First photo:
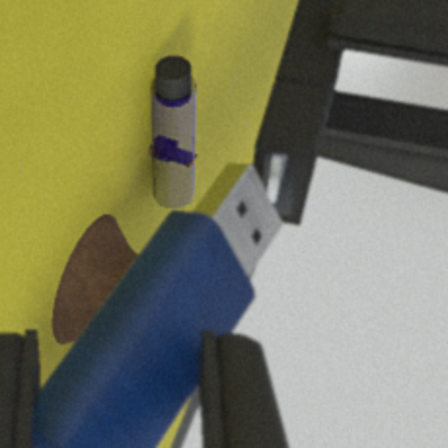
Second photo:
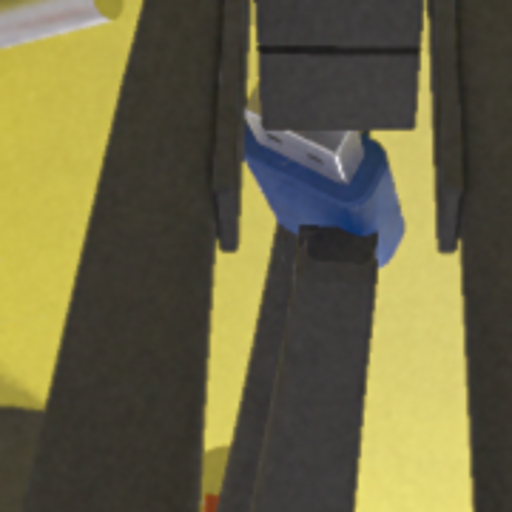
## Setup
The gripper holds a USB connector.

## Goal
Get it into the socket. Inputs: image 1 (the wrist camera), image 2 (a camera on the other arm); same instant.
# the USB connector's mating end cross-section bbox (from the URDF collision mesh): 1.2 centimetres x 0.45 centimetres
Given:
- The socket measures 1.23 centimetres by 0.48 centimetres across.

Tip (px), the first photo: (256, 193)
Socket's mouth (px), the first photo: (278, 184)
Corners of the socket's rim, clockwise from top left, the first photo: (266, 151), (300, 157), (290, 216), (258, 210)
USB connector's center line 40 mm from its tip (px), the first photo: (105, 411)
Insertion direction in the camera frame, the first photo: [0.29, -0.79, 0.55]
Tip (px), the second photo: (297, 115)
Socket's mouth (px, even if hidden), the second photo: (338, 96)
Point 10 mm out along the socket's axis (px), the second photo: (338, 150)
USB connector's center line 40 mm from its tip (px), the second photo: (336, 211)
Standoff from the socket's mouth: 6.8 mm
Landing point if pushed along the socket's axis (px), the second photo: (296, 78)
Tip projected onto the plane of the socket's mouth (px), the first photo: (265, 160)
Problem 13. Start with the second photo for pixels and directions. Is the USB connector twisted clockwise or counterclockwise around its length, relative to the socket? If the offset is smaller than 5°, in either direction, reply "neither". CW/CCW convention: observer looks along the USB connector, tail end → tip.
Counterclockwise
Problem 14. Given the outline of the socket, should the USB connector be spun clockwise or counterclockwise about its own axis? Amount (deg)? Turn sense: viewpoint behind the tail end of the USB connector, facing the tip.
Clockwise, 28.8°
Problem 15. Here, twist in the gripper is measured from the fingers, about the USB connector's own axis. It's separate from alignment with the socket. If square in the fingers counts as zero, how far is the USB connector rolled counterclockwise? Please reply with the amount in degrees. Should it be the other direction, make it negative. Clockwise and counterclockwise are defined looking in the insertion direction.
32.6
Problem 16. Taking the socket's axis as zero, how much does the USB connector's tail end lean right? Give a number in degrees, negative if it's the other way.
6.4
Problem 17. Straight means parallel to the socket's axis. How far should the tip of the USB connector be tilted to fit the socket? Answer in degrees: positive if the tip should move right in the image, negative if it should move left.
+6.4°
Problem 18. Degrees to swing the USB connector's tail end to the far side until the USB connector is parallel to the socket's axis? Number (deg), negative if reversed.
-16.2
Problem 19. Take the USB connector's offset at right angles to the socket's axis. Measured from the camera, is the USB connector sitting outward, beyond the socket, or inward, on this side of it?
Outward
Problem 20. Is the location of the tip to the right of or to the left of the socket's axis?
Left
